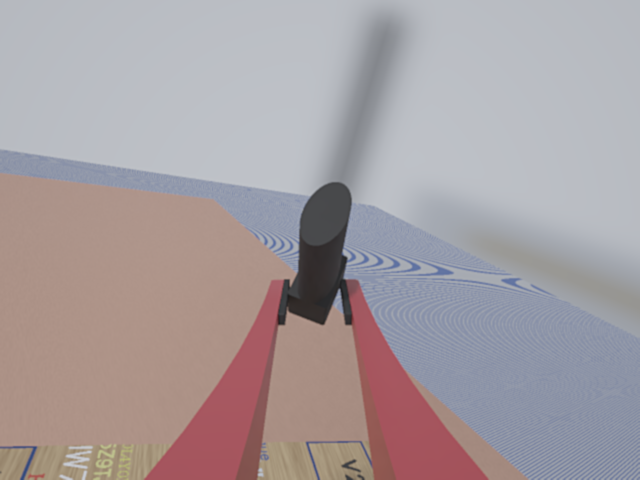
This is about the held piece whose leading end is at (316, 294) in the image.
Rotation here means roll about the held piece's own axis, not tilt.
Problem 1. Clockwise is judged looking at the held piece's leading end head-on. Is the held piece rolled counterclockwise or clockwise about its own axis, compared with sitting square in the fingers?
Counterclockwise
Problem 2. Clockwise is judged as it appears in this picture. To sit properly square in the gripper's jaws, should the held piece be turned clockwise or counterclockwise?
Counterclockwise
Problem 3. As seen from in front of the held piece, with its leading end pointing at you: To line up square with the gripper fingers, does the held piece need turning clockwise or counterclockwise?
Clockwise
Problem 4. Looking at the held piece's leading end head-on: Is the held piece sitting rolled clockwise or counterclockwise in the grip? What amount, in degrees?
Counterclockwise, 21.8°
